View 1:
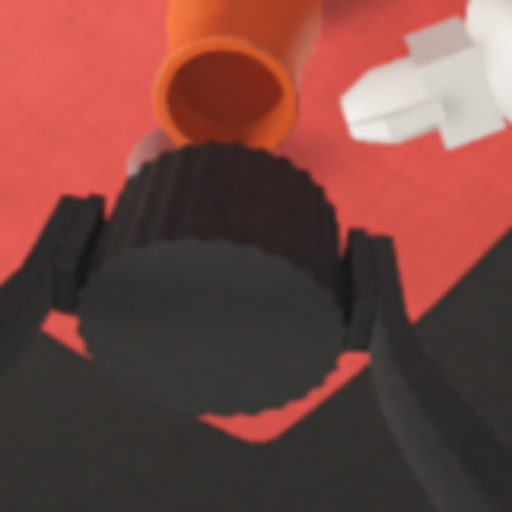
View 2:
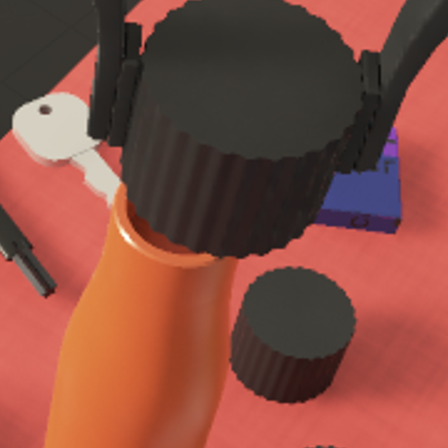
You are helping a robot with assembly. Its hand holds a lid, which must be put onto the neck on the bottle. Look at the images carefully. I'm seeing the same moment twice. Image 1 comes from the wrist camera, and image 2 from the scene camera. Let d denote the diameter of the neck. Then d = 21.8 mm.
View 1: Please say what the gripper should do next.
Tilt the lid's back end 2° toward the viewer, pivoting on its leading end. Move the lid 3.3 mm to the left and 9.8 mm toward the viewer. Then push it straight on.

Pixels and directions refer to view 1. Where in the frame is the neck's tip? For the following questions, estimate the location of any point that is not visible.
(225, 103)

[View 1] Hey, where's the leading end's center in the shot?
(225, 231)

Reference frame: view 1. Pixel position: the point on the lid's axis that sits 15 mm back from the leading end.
(214, 301)

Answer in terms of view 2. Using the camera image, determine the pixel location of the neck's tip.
(182, 210)

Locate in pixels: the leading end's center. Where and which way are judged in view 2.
(222, 174)

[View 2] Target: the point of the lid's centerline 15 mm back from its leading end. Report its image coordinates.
(242, 105)

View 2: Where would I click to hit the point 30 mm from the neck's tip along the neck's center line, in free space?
(215, 75)

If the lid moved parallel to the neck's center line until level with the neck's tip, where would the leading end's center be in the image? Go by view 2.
(197, 262)

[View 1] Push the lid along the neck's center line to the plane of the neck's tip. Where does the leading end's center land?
(237, 161)
